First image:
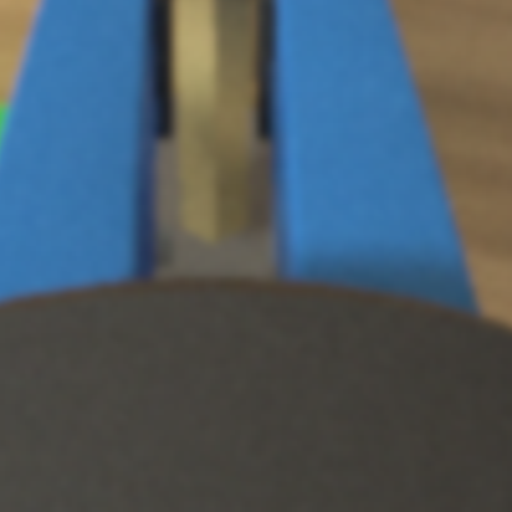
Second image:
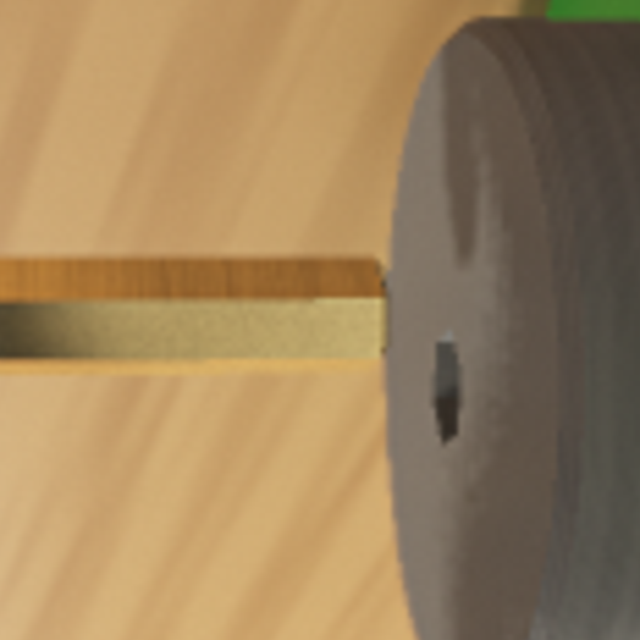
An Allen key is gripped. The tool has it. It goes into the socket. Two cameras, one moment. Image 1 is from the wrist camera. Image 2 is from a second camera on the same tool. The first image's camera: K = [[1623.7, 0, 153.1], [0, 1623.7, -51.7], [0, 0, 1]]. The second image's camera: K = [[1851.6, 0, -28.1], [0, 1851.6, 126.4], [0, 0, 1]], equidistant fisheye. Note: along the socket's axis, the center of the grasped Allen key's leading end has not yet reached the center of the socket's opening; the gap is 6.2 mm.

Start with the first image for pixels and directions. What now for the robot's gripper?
Turn the Allen key 3° clockwise, as seen from its tail end. Move the Allen key 8 mm to the left and 1 mm away from the viewer. Then slide it straight in.
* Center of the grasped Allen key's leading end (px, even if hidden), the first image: [214, 215]
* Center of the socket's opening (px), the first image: [139, 245]
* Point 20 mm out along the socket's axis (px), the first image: [133, 123]
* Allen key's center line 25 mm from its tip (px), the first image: [213, 52]
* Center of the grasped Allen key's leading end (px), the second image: [379, 314]
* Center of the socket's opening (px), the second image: [446, 387]
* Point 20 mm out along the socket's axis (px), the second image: [160, 392]
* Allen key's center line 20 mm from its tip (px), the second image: [74, 316]
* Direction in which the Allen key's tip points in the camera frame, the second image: [1.00, 0.00, -0.01]
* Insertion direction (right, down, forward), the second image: [1.00, 0.00, -0.01]
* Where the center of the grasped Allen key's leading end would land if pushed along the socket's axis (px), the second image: [469, 313]
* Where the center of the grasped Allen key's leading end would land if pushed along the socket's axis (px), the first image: [214, 251]
